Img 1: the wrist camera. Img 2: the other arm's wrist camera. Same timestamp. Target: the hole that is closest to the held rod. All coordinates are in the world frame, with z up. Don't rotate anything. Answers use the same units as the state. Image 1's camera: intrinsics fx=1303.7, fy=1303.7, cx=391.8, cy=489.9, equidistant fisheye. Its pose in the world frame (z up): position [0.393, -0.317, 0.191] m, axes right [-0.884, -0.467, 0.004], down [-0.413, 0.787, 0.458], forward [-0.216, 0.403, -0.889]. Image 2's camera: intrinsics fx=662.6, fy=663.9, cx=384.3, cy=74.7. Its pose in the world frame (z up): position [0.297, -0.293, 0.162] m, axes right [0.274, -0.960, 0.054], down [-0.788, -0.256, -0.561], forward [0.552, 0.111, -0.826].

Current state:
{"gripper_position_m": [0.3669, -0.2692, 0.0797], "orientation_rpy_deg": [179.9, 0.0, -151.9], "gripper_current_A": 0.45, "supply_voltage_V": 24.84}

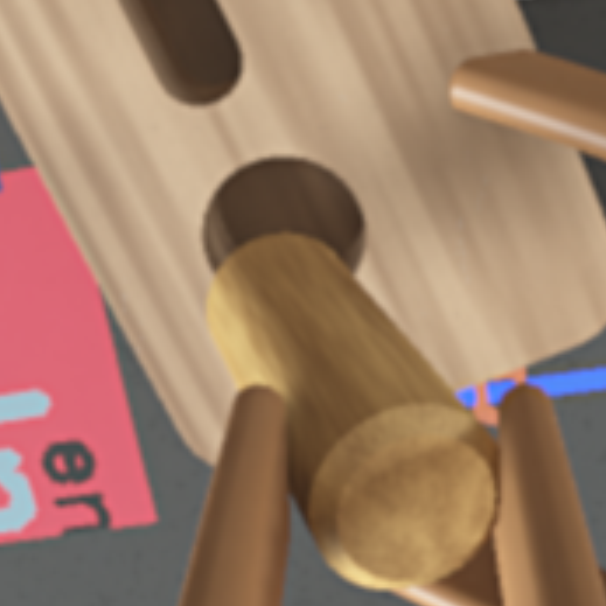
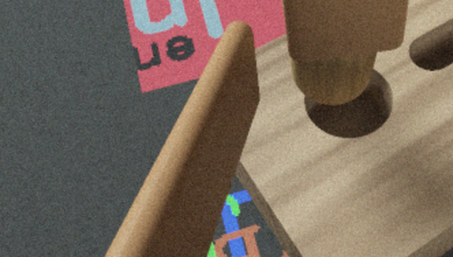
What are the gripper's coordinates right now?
[0.3669, -0.2692, 0.0797]
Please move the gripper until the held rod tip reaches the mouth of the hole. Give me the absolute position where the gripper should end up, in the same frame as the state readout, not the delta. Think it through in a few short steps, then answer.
Now at [0.3669, -0.2692, 0.0797]
Move by [0.0020, -0.0037, -0.0147]
x: 0.3669 + 0.0020 = 0.3689
y: -0.2692 - 0.0037 = -0.2729
z: 0.0797 - 0.0147 = 0.0650
=> [0.3689, -0.2729, 0.0650]
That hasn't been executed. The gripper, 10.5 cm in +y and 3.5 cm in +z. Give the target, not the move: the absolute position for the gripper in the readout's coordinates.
[0.3669, -0.1642, 0.1147]
